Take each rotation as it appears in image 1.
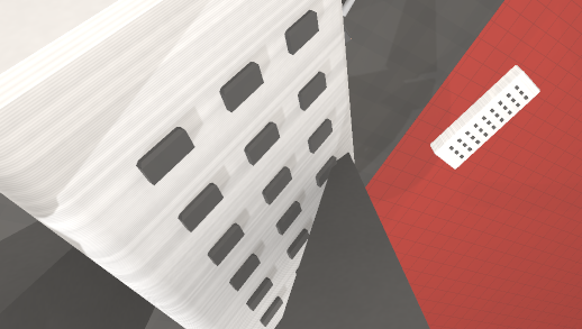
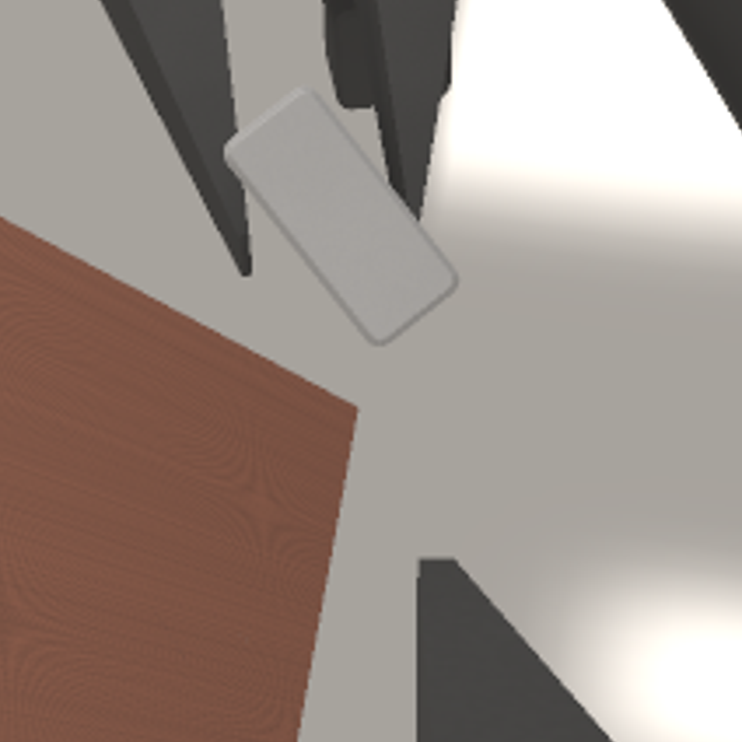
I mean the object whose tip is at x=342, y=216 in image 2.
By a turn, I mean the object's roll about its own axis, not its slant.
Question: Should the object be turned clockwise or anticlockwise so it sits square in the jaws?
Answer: Anticlockwise
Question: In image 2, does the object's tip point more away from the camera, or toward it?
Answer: Toward
